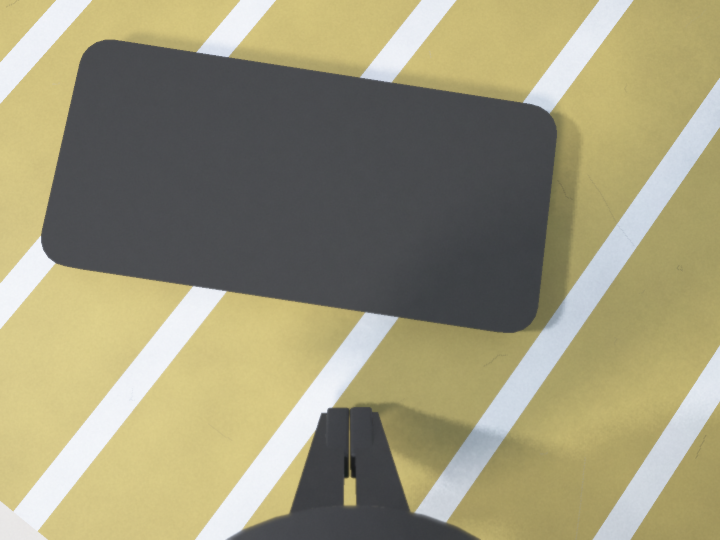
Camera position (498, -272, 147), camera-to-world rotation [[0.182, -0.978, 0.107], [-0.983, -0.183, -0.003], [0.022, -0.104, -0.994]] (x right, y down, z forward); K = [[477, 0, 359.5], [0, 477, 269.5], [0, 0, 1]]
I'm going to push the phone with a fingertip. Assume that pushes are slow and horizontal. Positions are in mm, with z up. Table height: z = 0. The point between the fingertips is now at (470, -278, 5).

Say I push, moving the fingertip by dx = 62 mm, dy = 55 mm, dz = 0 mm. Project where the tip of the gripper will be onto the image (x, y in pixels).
(209, 178)

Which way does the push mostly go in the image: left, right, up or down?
up

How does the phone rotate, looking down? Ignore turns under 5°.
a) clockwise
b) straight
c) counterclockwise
a
